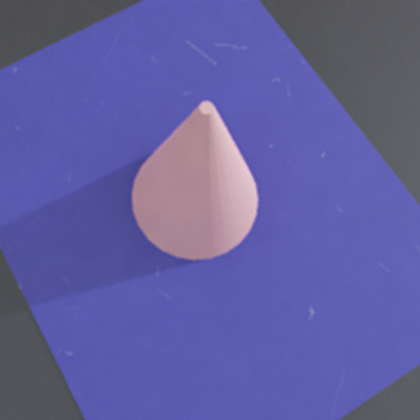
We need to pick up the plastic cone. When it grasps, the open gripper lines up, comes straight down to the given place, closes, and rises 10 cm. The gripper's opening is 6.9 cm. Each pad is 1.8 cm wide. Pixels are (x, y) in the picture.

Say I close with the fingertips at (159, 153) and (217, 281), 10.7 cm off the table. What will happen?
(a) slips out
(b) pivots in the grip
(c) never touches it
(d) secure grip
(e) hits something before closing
c
